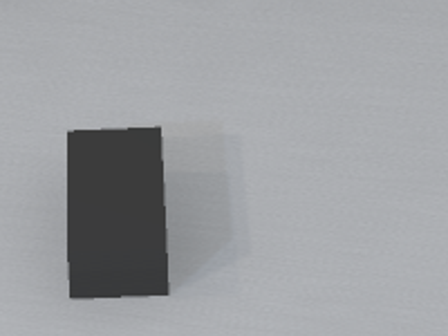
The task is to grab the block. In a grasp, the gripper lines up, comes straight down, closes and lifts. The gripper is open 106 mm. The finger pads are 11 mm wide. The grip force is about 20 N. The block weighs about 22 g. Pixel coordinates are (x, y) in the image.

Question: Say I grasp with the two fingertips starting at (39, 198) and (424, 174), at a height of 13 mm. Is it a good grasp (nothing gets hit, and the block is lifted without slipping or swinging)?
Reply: Yes
